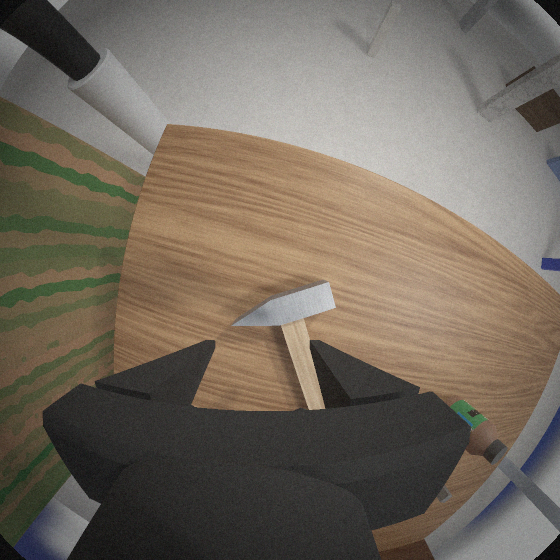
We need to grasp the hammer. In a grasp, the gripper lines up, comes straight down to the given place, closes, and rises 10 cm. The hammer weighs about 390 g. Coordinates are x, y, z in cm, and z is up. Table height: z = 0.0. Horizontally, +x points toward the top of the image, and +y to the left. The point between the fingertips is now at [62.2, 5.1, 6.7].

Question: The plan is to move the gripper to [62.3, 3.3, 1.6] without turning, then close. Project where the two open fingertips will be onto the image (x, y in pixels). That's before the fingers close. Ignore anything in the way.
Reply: [247, 324] and [320, 323]

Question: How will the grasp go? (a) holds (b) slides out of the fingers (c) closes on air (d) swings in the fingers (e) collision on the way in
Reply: e
